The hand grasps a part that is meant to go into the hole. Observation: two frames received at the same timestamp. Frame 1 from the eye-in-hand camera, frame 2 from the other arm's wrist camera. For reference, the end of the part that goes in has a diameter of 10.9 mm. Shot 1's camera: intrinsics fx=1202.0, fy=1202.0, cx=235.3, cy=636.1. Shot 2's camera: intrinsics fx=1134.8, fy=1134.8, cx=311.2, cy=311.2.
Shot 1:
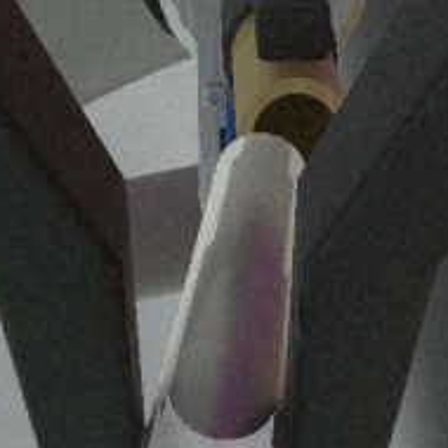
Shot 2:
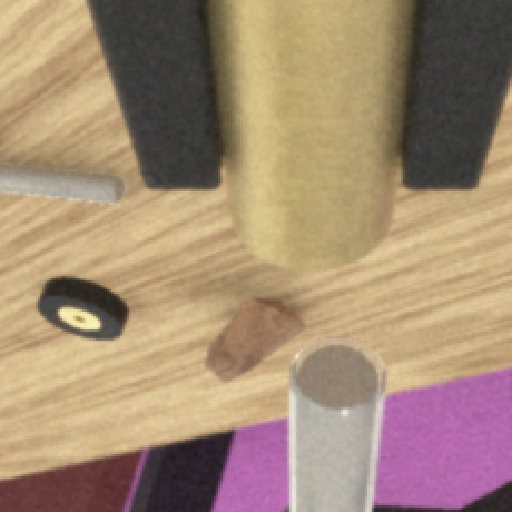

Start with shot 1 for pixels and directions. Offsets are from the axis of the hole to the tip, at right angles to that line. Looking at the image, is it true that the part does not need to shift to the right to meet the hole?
No
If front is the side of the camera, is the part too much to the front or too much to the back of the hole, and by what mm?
Too much to the front, 3.8 mm.
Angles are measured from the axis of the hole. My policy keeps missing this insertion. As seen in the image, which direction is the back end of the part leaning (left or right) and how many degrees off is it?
Left, 6 degrees
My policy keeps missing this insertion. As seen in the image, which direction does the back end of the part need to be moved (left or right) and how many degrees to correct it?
Right, 6 degrees
